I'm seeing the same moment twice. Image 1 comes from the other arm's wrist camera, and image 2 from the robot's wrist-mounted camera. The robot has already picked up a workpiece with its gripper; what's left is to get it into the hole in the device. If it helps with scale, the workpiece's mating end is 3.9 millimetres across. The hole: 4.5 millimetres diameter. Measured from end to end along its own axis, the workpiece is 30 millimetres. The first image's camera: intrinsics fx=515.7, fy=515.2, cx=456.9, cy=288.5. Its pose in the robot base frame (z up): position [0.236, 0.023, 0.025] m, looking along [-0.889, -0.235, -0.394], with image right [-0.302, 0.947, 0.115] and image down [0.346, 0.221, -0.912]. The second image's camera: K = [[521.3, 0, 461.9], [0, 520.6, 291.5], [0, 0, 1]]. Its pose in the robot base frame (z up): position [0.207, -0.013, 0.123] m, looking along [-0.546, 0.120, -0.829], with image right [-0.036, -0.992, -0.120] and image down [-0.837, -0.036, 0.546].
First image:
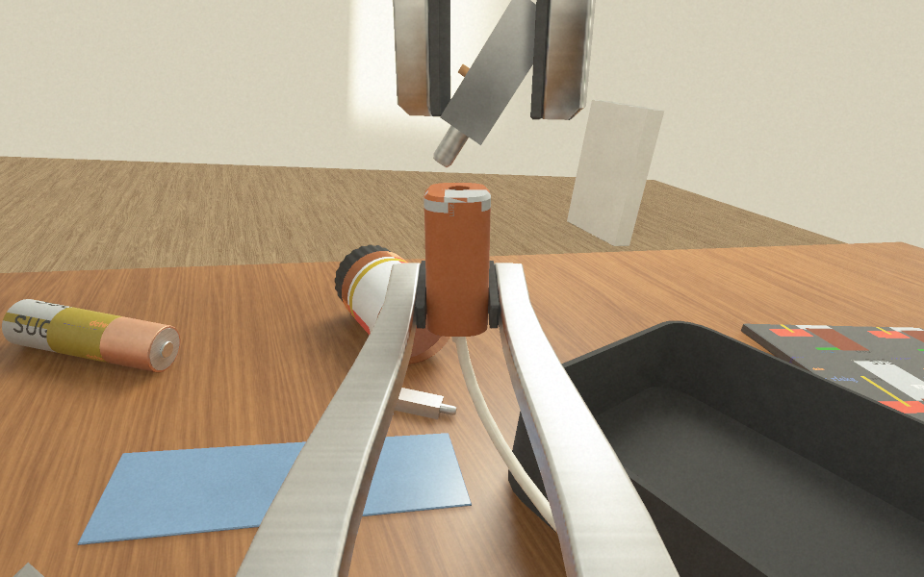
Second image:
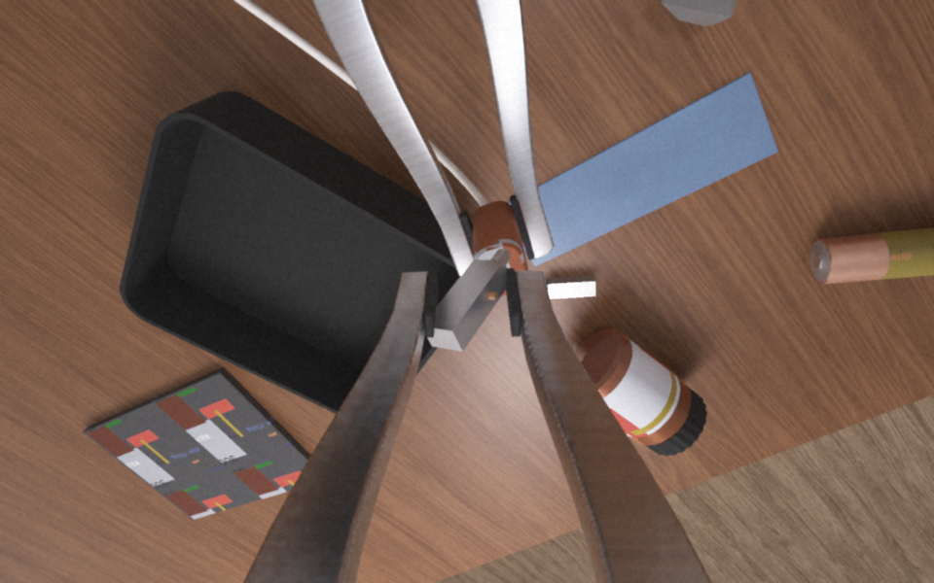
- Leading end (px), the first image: (440, 163)
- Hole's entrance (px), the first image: (458, 187)
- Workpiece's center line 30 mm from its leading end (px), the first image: (534, 12)
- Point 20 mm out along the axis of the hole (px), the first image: (459, 85)
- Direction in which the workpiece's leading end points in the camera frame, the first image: [-0.55, 0.80, 0.25]
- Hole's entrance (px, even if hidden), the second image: (502, 277)
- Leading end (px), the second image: (505, 252)
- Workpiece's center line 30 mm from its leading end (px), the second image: (442, 337)
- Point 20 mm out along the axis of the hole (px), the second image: (507, 318)
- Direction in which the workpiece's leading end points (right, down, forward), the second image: [0.50, -0.65, 0.57]
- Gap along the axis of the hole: 7 mm
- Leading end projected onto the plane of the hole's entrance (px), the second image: (503, 241)
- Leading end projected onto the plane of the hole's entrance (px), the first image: (440, 199)
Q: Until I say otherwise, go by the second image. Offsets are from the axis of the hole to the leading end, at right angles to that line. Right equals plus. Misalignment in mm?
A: 2 mm
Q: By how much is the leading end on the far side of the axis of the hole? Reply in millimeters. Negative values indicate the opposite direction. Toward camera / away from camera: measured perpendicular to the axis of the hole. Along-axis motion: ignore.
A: -11
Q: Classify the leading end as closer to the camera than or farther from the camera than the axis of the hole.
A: Closer
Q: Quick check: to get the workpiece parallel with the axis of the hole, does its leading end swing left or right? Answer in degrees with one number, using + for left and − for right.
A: 31
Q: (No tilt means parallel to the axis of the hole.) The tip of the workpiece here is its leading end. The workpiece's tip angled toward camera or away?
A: toward
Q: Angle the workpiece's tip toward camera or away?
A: away
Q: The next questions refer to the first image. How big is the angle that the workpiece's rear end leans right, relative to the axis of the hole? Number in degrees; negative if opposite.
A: 33
